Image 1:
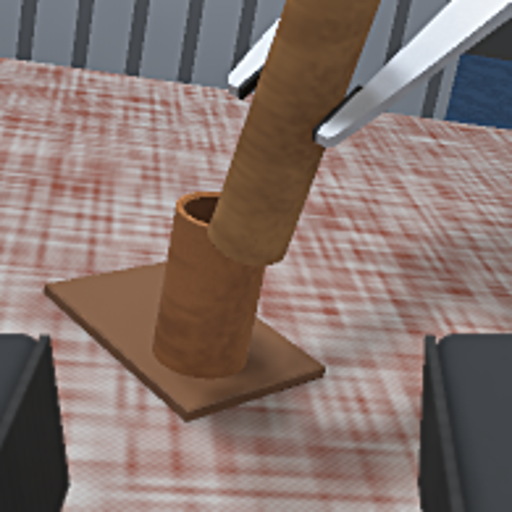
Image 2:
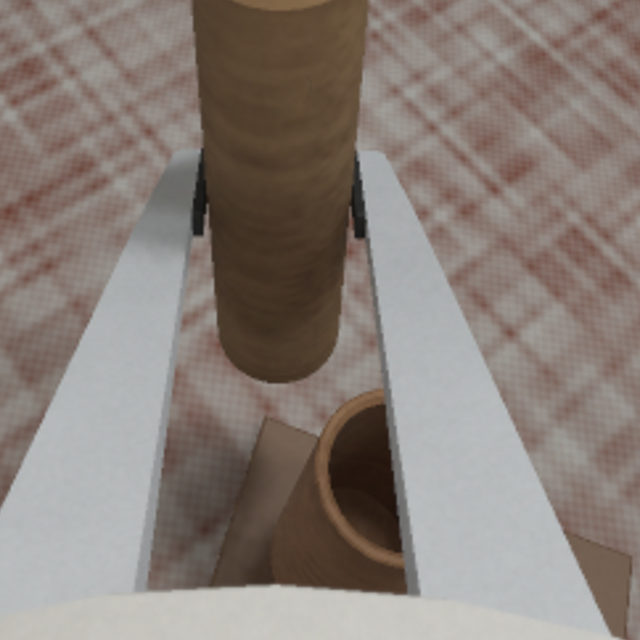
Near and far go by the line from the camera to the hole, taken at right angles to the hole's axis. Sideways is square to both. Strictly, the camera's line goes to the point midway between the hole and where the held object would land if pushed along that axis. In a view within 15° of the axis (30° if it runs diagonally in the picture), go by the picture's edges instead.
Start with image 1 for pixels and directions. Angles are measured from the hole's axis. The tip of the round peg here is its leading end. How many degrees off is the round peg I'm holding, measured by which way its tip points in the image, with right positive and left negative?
-7.8°
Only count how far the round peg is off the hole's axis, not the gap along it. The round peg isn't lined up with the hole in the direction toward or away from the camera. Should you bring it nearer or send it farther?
Farther
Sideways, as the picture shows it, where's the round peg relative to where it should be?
Too far right
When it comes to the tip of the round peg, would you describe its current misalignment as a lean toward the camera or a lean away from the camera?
Away
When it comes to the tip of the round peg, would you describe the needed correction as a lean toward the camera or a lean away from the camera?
Toward
